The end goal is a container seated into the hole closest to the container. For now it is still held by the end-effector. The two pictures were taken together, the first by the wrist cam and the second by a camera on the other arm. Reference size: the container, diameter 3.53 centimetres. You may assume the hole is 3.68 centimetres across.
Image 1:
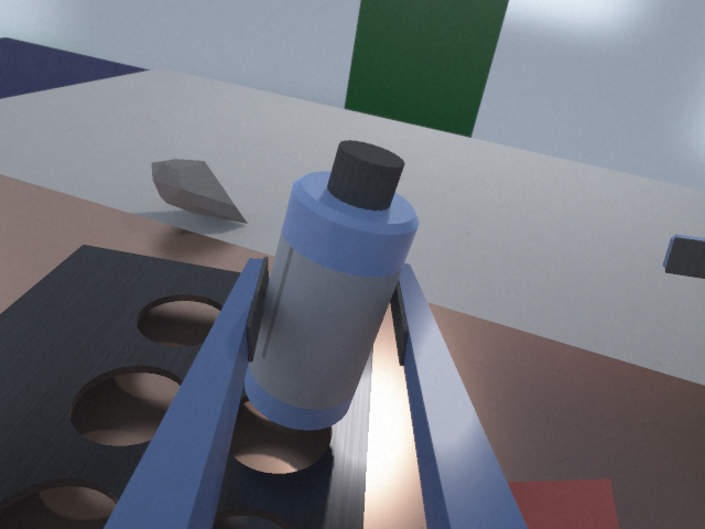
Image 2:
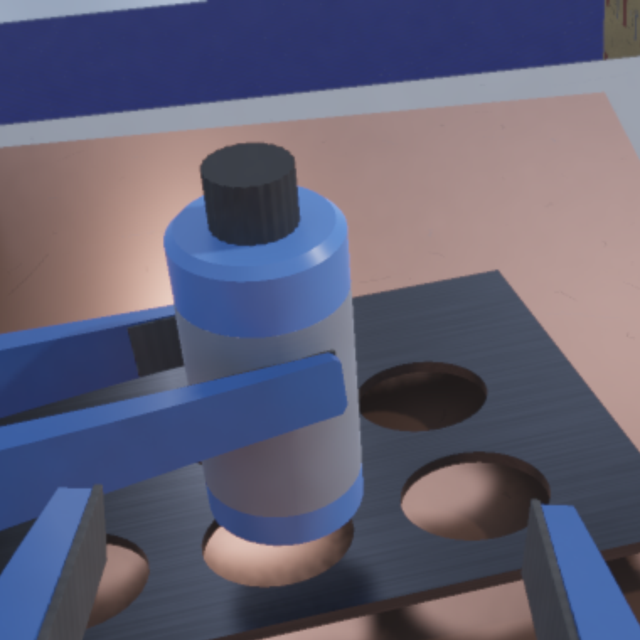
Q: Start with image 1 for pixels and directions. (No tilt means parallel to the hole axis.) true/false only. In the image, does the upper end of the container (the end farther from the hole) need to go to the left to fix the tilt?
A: true

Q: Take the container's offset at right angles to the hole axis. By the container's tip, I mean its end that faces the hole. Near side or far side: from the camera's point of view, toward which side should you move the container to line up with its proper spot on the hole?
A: Near side

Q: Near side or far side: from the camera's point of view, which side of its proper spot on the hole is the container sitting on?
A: Far side

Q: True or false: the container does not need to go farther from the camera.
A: True

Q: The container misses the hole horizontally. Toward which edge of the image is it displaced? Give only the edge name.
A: right
